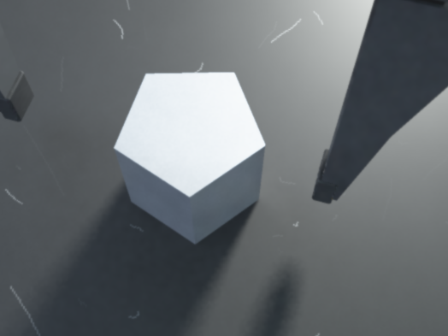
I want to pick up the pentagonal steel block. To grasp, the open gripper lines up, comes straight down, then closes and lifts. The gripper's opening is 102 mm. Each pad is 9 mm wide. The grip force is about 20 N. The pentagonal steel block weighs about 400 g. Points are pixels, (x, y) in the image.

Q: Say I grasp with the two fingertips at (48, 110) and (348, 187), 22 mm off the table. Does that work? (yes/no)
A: yes
